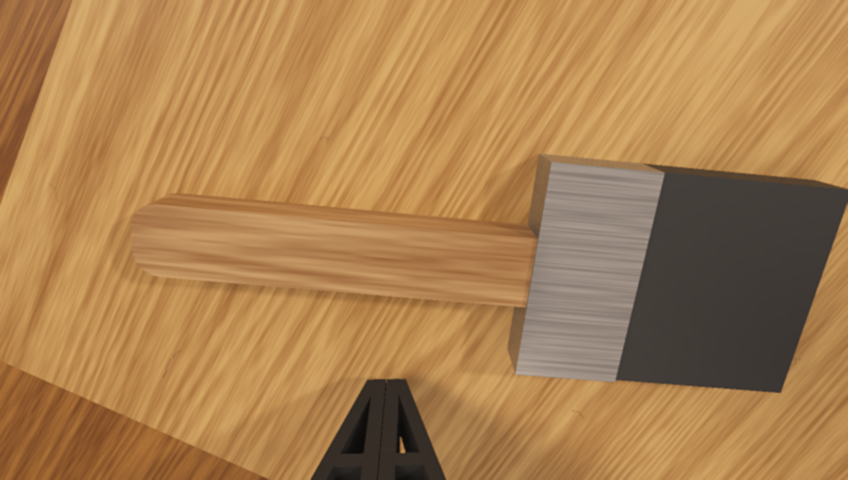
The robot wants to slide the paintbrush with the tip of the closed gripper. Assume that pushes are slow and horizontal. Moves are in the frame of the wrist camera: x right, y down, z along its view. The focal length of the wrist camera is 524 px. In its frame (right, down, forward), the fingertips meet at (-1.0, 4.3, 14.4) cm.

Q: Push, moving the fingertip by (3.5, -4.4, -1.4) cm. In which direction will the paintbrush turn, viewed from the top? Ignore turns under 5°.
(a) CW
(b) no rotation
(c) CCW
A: a
